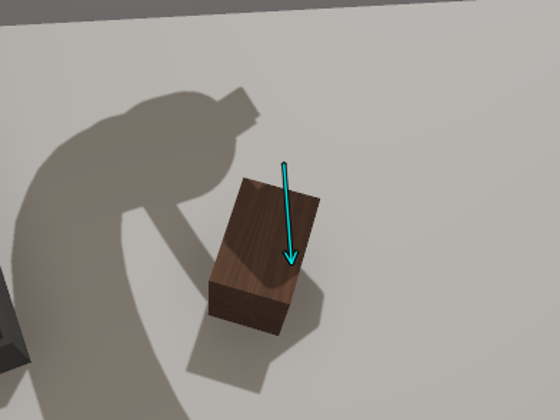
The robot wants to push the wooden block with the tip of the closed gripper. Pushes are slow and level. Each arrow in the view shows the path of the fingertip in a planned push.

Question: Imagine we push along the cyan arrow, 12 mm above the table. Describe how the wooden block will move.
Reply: It slides, and turns clockwise by about 25° (seen from above).
